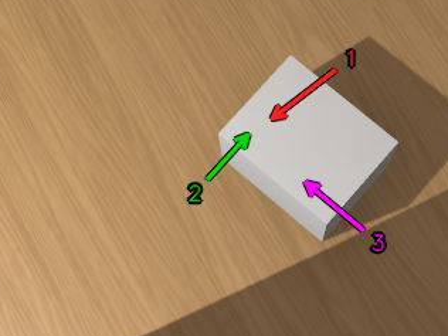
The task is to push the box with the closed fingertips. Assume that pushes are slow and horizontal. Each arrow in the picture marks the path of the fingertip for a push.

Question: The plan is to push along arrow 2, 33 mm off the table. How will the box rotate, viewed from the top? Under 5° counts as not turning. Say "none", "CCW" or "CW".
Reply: CW
